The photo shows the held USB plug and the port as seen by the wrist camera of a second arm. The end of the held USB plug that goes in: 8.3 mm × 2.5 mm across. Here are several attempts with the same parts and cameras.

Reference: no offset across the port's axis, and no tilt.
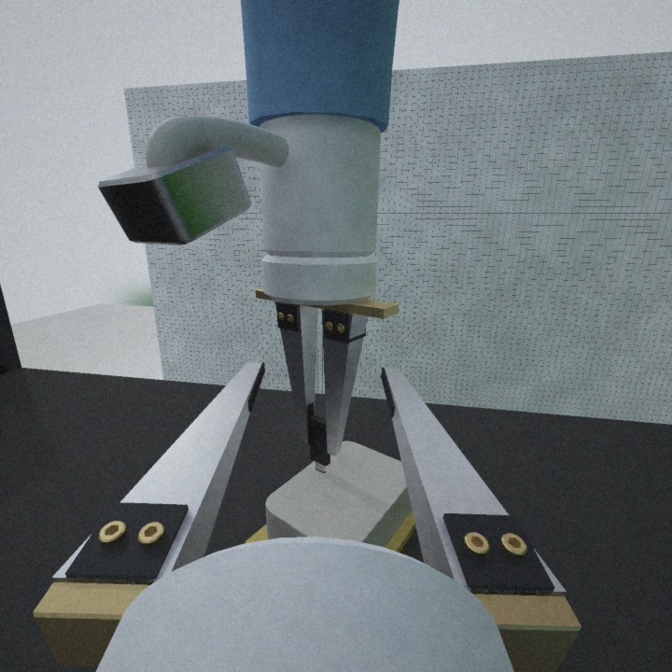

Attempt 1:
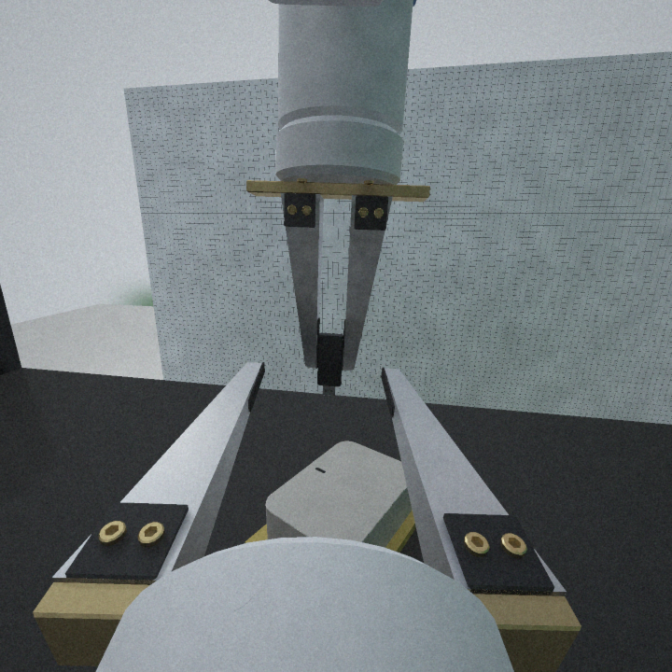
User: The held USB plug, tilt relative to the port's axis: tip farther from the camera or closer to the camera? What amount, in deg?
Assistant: Closer, 2.2°
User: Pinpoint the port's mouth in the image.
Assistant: [320, 470]
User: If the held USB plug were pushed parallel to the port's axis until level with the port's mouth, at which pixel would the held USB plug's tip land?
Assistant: [328, 477]
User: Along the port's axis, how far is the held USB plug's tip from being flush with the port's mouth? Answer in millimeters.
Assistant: 62.0 mm

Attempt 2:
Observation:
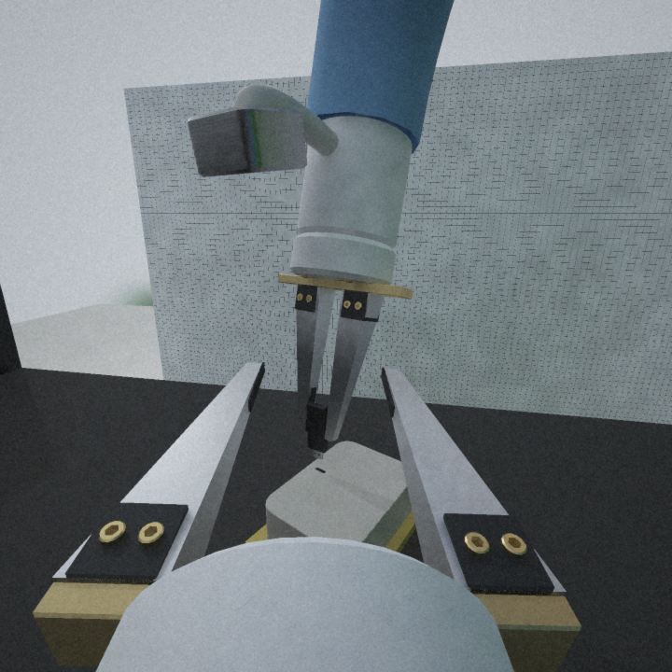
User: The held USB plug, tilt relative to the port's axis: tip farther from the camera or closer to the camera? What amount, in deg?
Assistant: Closer, 2.8°
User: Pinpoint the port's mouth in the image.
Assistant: [320, 470]
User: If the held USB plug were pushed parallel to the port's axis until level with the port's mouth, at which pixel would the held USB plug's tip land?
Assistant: [318, 469]
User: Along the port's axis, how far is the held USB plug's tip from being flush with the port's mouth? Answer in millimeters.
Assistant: 9.6 mm

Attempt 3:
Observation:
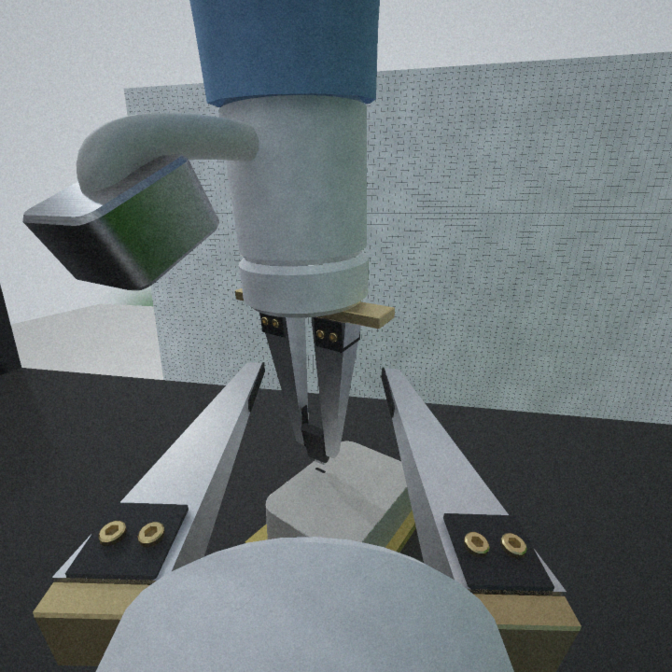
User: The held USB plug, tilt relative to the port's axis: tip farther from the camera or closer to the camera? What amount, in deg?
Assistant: Farther, 24.3°
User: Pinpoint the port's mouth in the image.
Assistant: [320, 470]
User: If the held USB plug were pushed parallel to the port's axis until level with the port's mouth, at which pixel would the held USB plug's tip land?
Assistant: [320, 468]
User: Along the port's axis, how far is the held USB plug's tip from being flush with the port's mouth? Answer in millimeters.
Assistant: 5.6 mm

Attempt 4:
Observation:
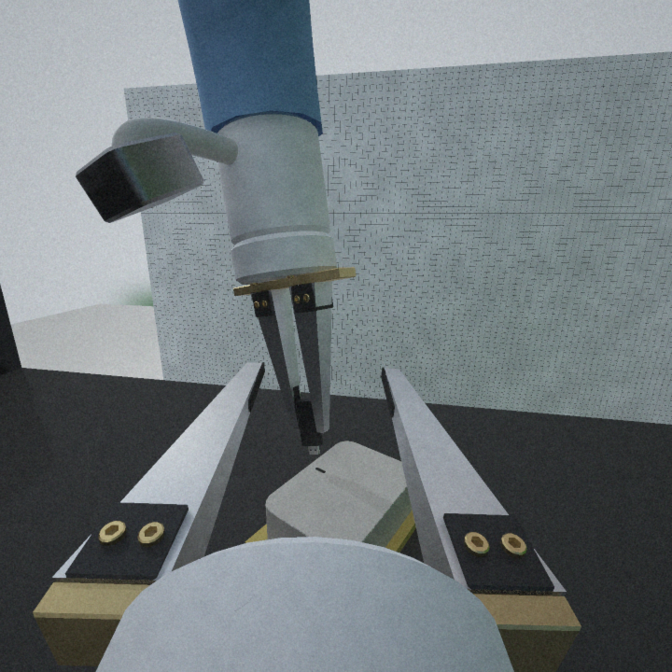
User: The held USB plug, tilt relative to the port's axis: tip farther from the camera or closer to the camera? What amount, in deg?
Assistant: Closer, 10.0°
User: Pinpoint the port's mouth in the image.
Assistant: [320, 470]
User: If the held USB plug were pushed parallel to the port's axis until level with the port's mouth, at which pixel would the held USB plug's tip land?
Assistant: [314, 466]
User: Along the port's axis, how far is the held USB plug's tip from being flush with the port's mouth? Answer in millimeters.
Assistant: 10.6 mm

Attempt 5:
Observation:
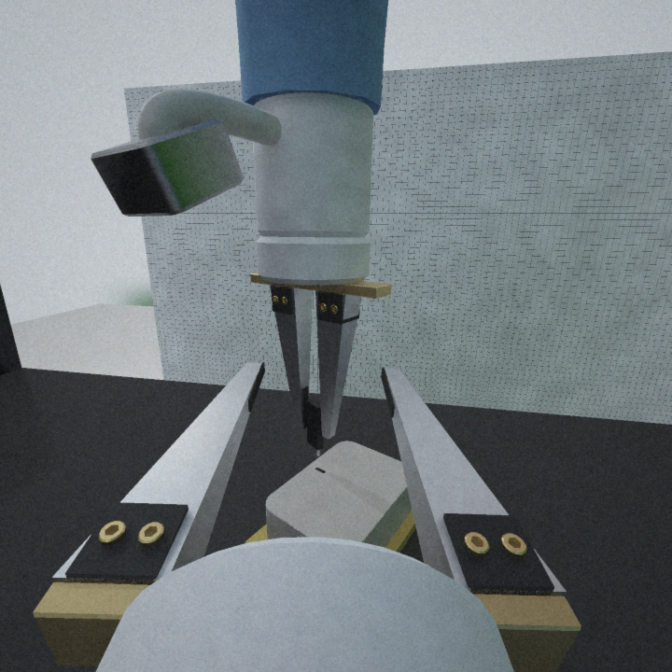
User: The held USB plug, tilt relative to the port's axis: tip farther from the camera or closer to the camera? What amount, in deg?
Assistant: Closer, 0.9°
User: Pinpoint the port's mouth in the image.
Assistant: [320, 470]
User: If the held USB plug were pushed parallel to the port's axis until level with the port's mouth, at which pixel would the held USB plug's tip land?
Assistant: [315, 466]
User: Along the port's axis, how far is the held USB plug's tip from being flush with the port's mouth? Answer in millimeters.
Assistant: 10.4 mm

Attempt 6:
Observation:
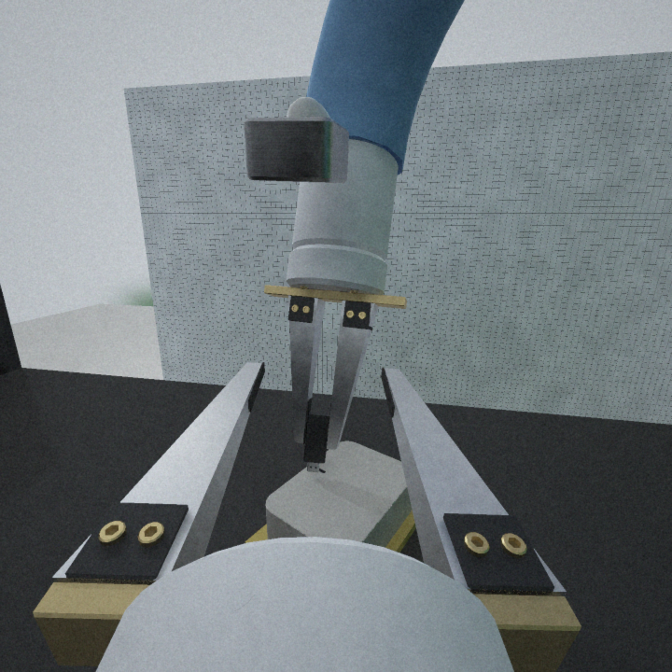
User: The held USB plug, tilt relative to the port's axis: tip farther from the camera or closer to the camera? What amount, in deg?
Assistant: Closer, 16.2°
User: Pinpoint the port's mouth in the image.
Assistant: [320, 470]
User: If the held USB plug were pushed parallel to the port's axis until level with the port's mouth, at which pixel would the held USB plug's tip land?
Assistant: [312, 476]
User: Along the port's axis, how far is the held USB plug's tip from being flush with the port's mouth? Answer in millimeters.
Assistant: 3.8 mm

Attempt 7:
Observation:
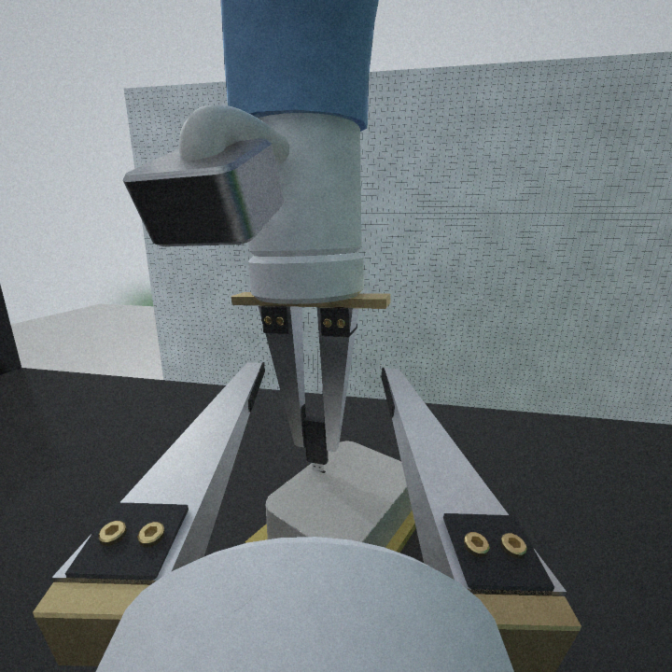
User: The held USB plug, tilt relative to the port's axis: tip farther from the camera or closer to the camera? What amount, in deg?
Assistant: Closer, 0.6°
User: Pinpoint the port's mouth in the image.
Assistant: [320, 470]
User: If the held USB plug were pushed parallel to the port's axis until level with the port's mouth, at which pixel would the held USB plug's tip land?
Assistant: [317, 471]
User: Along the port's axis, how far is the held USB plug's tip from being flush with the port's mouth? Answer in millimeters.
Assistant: 1.1 mm
